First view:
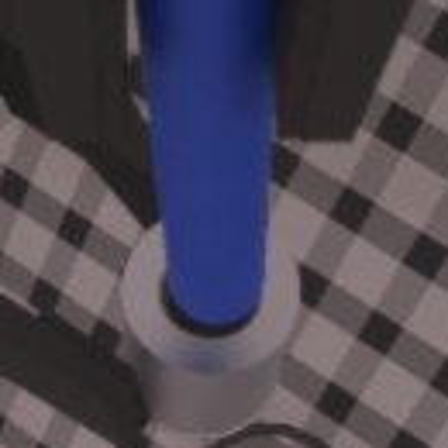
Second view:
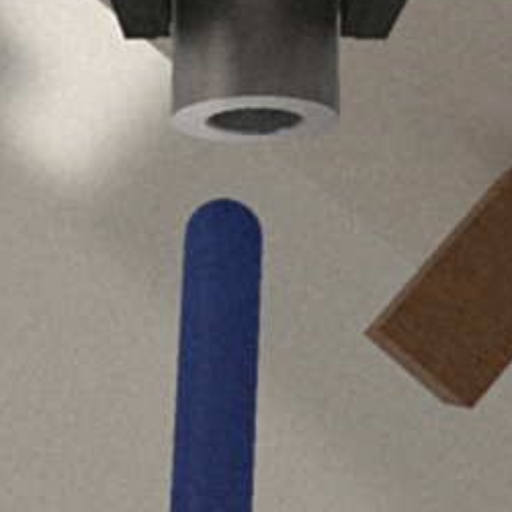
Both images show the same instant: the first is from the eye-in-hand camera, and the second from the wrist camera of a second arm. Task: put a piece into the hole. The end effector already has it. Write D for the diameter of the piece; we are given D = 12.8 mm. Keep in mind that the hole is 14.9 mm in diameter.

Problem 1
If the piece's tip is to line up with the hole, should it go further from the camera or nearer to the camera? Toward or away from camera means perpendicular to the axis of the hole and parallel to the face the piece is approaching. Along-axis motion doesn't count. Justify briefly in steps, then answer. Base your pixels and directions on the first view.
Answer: The first view: tip at [217, 295], hole at [210, 289]
The second view: tip at [225, 199], hole at [255, 122]
Let g be the gap along the axis, d the offset away from the first view's camera, and s the offset to the right in the first view
s ≈ 1.0 mm
In the first view it looks -0.6 mm out along the axis: 0.43 g + 0.9 d - 0.01 s = -0.6
In the second view it looks 12.3 mm out along the axis: 0.96 g - 0.13 d + 0.23 s = 12.3
Solving: g = 11.7 mm, d = -6.3 mm
=> Further

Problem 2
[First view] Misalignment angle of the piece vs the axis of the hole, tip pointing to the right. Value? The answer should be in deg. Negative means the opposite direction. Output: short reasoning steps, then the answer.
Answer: Tip at [217, 295]
50 mm back along its center line: [208, 73]
If it were straight, that would be at [247, 74]
The difference has a component of 38.7 px to the left
At about 10.29 px/mm, that's 38.7 / 10.29 = 3.8 mm
Its back end leans asin(3.8 / 50) = 4° that way, so its tip points to the right
=> +4
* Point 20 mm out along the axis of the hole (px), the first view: [219, 224]
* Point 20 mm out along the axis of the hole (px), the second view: [255, 247]
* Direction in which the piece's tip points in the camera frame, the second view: [0.04, -0.99, 0.13]
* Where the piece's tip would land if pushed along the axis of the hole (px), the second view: [225, 129]
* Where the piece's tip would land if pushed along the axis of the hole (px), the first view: [212, 329]
